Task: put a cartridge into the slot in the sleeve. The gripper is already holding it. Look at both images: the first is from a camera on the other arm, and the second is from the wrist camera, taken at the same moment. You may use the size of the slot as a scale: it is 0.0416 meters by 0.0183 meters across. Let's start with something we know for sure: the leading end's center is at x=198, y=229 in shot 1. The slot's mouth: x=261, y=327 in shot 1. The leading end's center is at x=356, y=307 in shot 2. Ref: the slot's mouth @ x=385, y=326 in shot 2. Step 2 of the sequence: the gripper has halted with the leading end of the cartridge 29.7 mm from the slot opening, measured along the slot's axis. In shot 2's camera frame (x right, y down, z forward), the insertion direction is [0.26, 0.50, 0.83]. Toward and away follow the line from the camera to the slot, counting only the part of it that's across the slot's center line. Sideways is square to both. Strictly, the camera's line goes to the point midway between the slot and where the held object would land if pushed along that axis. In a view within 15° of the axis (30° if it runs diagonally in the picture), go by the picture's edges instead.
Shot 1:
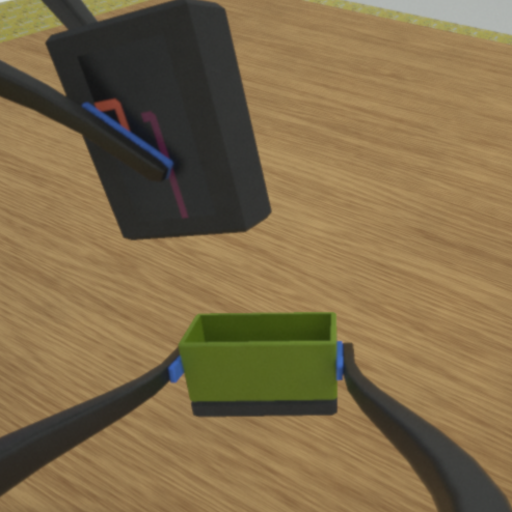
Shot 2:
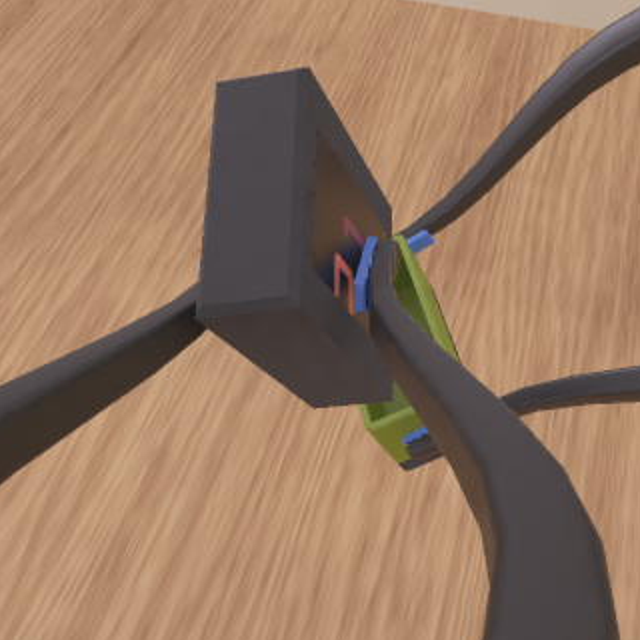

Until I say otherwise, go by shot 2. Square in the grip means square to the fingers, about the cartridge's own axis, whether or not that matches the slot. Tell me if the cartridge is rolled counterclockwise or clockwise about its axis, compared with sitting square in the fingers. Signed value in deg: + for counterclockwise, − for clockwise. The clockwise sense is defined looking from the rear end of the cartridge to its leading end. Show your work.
Across its leading end, its midline runs from x=325, y=311 to x=387, y=303
Square in the fingers, that would run from x=325, y=310 to x=387, y=304
So it's rolled about 2° counterclockwise
Final answer: 2

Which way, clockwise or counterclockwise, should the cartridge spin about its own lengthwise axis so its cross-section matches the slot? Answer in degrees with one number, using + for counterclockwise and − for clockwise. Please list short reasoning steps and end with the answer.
Across its leading end, its midline runs from x=325, y=311 to x=387, y=303
Matched to the slot, that would run from x=326, y=320 to x=386, y=294
So it's rolled about 18° clockwise
Final answer: 18

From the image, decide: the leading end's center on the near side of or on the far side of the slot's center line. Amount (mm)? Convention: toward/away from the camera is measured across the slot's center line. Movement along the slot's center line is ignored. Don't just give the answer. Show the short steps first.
Shot 2: leading end at x=356, y=307, slot at x=385, y=326
Shot 1: leading end at x=198, y=229, slot at x=261, y=327
Let g be the gap along the axis, d the offset away from shot 2's camera, and s the offset to the right in shot 2
s ≈ -2.5 mm
In shot 2 it looks 5.8 mm out along the axis: 0.57 g + 0.82 d + 0.01 s = 5.8
In shot 1 it looks 27.5 mm out along the axis: 0.9 g + 0.03 d - 0.44 s = 27.5
Solving: g = 29.8 mm, d = -13.6 mm
Final answer: 13.6 mm to the near side

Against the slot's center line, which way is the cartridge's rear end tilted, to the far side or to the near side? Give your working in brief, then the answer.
If it were straight, the cartridge would be seen about 37° from end-on
It's seen about 29° from end-on
Its rear end leans 37 - 29 = 8° to the near side, so its leading end points to the far side
Final answer: Near side
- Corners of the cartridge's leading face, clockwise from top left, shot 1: x=131, y=240, x=159, y=227, x=266, y=218, x=245, y=232
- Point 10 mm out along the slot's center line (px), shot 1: x=258, y=296
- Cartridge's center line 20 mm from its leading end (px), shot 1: x=173, y=148
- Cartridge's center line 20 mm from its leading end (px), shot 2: x=318, y=261
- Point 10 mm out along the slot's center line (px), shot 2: x=369, y=303
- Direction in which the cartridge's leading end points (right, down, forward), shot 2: [0.21, 0.38, 0.90]
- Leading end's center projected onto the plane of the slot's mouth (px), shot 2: x=406, y=376
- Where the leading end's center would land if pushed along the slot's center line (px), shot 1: x=215, y=328
